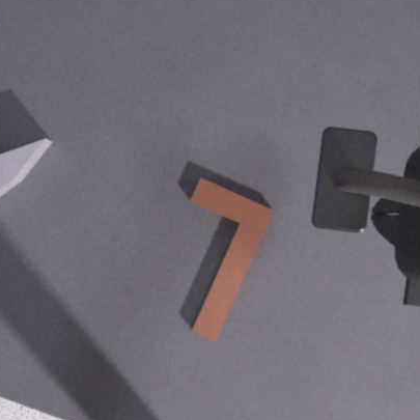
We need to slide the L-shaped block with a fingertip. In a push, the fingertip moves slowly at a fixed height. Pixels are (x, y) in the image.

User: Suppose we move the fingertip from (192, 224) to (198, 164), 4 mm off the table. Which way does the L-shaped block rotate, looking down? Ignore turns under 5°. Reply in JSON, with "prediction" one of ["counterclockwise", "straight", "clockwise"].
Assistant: {"prediction": "clockwise"}
